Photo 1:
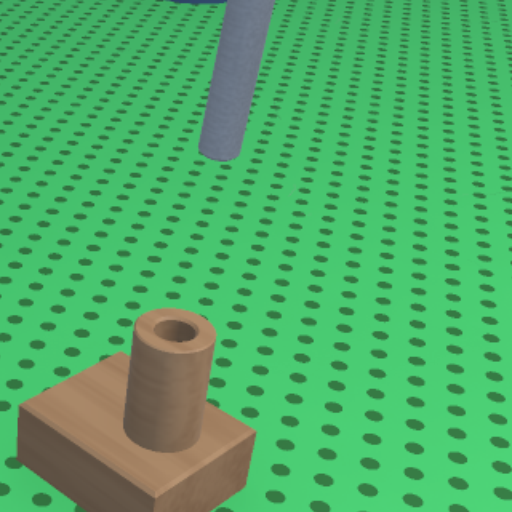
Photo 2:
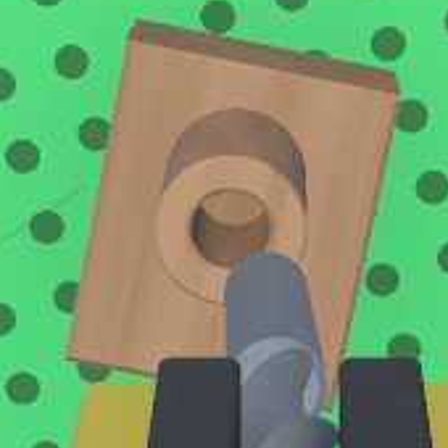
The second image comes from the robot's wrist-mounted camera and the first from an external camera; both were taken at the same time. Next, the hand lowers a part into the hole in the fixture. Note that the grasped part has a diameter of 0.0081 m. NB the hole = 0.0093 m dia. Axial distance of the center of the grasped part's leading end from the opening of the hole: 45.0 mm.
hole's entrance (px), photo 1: (175, 328)
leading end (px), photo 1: (218, 153)
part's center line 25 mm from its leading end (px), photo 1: (245, 27)
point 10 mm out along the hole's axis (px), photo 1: (180, 290)
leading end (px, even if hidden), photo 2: (266, 290)
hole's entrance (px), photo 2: (230, 231)
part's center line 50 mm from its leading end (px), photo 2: (282, 433)
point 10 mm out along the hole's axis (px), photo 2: (227, 254)
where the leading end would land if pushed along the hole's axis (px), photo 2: (270, 181)
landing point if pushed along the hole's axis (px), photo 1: (189, 347)
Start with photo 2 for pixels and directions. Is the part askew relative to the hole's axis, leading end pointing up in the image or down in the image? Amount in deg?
down, 4.5°
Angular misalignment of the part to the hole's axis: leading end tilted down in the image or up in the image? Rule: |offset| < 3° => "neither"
down
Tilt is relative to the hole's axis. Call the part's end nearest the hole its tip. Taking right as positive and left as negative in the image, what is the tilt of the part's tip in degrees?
-2.1°
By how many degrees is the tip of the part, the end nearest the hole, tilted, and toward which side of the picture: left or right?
2.1° to the left
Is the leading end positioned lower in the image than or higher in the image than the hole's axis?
higher
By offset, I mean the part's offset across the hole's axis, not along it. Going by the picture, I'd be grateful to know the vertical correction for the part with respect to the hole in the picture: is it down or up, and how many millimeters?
Down, 6.1 mm
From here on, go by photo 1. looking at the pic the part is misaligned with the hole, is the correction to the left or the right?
to the left
